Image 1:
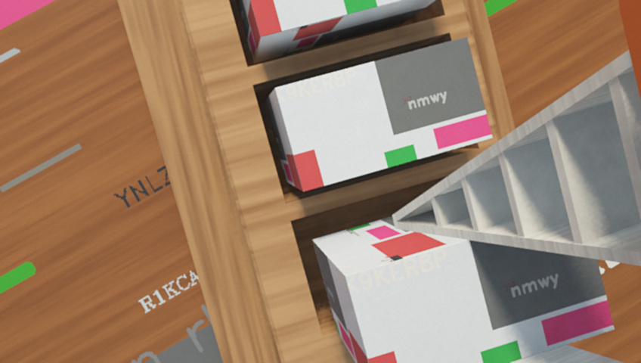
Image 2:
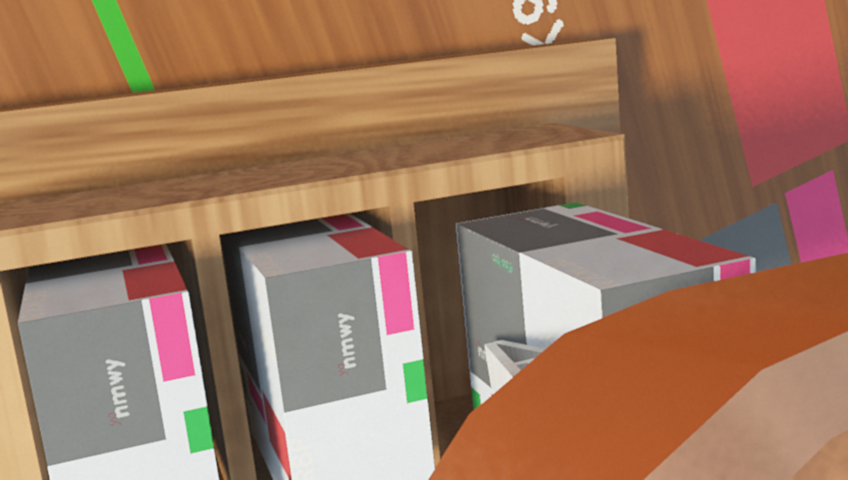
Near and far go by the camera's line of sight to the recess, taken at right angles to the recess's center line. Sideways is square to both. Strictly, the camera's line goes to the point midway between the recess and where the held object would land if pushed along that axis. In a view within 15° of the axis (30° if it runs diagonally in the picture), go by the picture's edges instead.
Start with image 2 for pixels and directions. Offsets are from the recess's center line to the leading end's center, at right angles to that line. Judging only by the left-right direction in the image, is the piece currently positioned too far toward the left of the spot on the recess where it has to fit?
No
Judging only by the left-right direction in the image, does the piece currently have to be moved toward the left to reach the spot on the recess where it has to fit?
Yes
